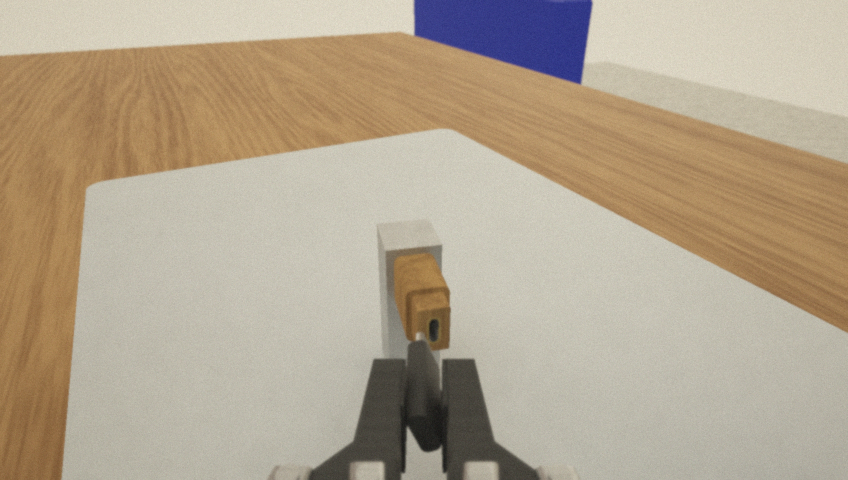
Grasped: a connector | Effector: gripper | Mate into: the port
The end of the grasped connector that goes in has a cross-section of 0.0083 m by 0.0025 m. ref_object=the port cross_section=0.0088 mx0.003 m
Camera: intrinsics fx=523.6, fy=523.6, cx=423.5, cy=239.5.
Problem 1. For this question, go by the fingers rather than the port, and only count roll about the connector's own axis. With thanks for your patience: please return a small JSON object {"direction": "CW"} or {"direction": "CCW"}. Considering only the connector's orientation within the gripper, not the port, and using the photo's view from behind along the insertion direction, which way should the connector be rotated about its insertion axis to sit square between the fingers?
{"direction": "CW"}
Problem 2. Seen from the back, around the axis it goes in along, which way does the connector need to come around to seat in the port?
Clockwise
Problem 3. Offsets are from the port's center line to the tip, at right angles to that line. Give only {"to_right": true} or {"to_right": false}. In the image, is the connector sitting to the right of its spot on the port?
{"to_right": false}
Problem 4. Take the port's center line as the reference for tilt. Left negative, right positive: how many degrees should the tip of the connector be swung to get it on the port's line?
-12°
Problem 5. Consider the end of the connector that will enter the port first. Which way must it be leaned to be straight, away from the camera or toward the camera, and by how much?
Toward the camera, 5°
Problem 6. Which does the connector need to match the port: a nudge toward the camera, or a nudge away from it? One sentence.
It needs a nudge toward the camera.
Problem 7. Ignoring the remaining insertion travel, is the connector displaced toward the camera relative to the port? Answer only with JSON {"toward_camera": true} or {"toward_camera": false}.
{"toward_camera": false}
